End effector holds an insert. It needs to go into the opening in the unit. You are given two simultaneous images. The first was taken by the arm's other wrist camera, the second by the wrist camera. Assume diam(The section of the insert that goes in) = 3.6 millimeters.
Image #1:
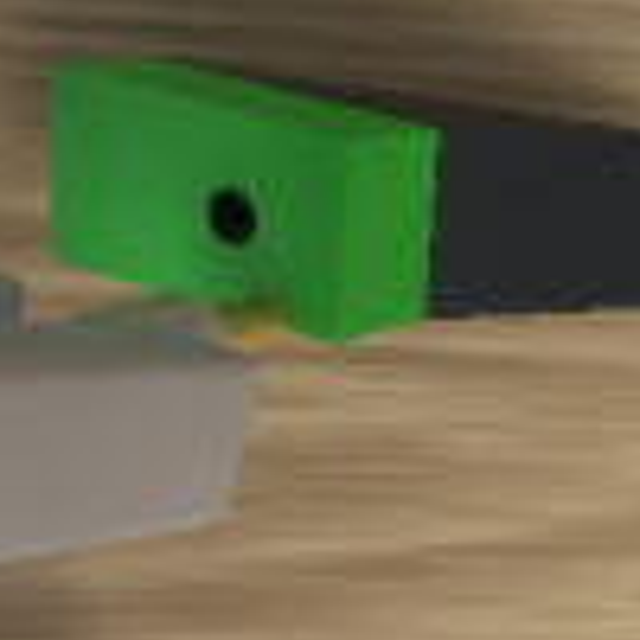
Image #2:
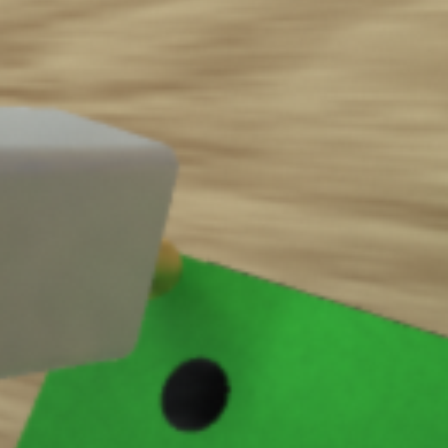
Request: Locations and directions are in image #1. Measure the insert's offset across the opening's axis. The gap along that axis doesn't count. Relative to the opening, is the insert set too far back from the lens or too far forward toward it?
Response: Too far forward toward the lens, 1.9 mm.
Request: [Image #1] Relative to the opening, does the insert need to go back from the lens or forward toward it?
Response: Back from the lens, 1.9 mm.
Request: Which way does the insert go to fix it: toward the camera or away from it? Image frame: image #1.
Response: Away from the camera, 1.9 mm.
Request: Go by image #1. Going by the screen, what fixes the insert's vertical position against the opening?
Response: Bring it higher
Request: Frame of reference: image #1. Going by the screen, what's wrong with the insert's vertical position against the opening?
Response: It's low
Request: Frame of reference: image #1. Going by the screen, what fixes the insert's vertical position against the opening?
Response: Bring it higher
